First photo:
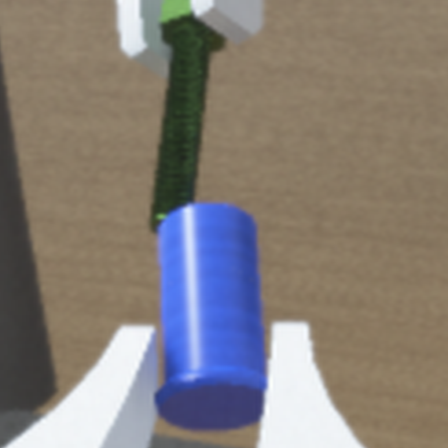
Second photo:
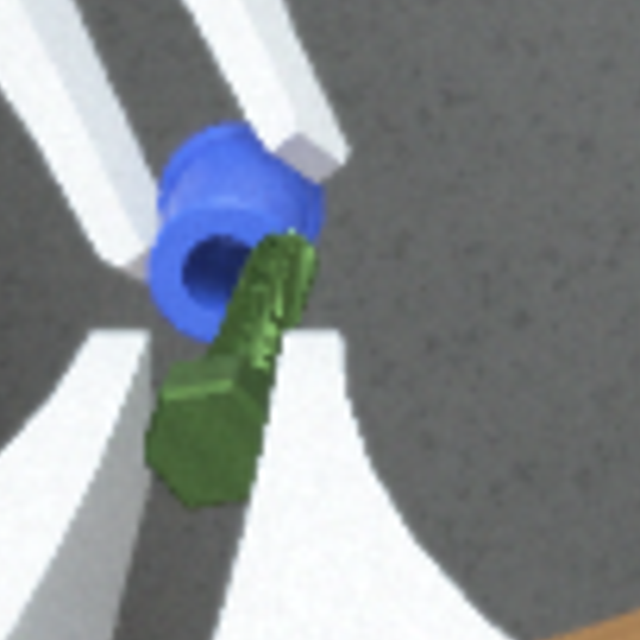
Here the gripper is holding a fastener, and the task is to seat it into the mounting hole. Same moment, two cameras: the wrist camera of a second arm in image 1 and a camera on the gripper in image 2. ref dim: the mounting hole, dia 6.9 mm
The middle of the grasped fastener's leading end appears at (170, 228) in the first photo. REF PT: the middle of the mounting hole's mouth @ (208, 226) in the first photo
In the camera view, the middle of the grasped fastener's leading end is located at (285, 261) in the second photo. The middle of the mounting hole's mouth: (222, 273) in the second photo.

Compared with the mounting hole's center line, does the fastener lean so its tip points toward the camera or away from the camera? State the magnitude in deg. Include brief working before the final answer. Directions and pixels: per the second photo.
If it were straight, the fastener would be seen about 15° from end-on
It's seen about 22° from end-on
Its back end leans 22 - 15 = 7° away from the camera, so its tip points toward the camera
So: Toward, 7°

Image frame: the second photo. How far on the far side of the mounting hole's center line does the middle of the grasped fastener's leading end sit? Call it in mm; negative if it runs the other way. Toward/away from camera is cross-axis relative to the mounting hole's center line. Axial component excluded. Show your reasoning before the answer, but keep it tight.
The second photo: tip at (285, 261), mounting hole at (222, 273)
The first photo: tip at (170, 228), mounting hole at (208, 226)
Let g be the gap along the axis, d the offset away from the second photo's camera, and s the offset to the right in the second photo
s ≈ 5.0 mm
In the second photo it looks -2.4 mm out along the axis: 0.27 g + 0.96 d - 0.04 s = -2.4
In the first photo it looks 0.1 mm out along the axis: 0.86 g - 0.29 d - 0.42 s = 0.1
Solving: g = 1.6 mm, d = -2.8 mm
So: -2.8
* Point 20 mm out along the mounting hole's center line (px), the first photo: (202, 104)
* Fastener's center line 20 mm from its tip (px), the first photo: (184, 107)
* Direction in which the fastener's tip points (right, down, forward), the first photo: [-0.03, 0.86, -0.51]
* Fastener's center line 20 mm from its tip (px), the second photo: (249, 349)
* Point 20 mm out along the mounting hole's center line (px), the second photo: (203, 340)
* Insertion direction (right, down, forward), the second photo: [-0.04, -0.22, 0.97]
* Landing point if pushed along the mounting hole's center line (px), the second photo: (286, 256)
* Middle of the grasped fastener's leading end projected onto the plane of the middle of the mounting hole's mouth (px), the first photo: (170, 238)

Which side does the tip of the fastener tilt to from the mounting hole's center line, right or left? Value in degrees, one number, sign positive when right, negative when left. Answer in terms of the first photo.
-8
